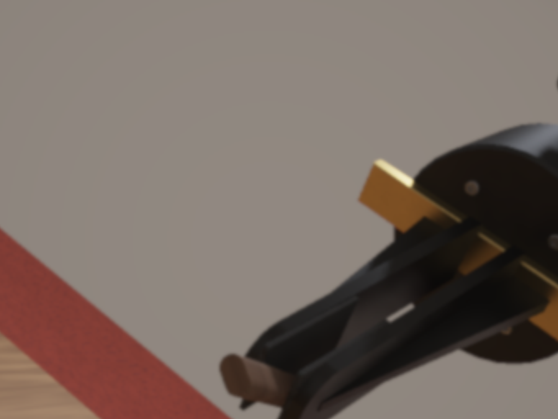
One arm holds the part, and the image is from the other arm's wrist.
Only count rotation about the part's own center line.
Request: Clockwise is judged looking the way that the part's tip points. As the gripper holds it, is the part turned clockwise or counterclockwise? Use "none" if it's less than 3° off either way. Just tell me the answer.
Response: Counterclockwise

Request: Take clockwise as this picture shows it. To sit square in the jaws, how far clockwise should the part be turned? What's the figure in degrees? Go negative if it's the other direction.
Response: -28.9

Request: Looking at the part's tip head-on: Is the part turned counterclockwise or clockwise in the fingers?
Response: Clockwise

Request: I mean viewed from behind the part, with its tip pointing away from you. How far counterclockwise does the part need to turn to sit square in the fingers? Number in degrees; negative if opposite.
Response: -28.9
